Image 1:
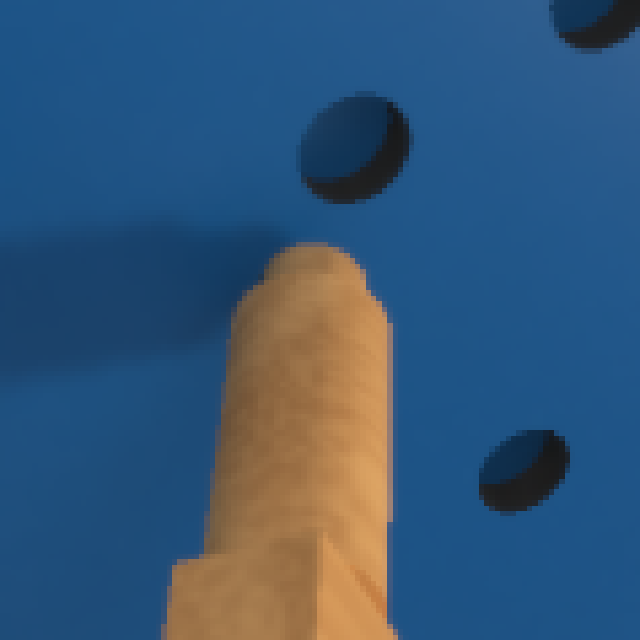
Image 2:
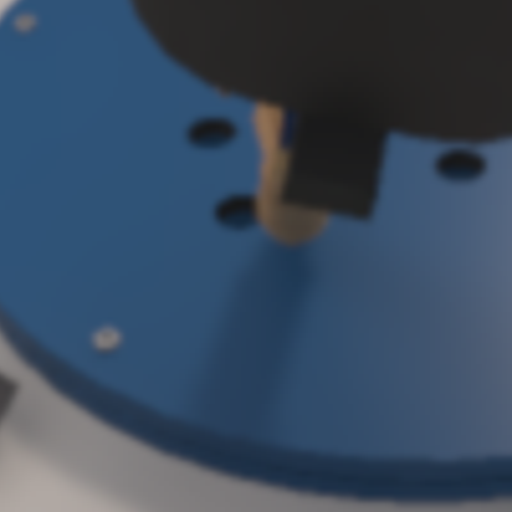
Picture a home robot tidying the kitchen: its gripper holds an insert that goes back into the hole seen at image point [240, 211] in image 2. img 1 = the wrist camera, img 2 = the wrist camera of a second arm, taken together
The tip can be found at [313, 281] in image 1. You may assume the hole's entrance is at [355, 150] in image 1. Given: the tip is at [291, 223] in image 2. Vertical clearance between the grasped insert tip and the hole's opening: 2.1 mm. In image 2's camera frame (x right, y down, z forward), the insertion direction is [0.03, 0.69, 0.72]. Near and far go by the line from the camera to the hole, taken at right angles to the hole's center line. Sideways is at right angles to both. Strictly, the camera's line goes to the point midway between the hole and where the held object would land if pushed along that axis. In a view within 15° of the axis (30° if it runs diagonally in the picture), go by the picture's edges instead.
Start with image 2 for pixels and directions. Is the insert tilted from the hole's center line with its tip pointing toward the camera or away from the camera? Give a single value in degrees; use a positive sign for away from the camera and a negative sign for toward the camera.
+25

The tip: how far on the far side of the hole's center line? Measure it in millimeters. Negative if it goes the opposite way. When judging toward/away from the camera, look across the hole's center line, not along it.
-6.9
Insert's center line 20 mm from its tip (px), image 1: [301, 468]
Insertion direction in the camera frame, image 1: [-0.31, -0.44, 0.84]
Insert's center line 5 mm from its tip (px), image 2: [293, 211]
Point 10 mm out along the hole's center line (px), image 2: [236, 168]
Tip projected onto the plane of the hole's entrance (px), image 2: [292, 232]
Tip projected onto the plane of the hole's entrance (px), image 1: [304, 268]

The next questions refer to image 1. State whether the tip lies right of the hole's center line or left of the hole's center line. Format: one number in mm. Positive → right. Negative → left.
-9.4
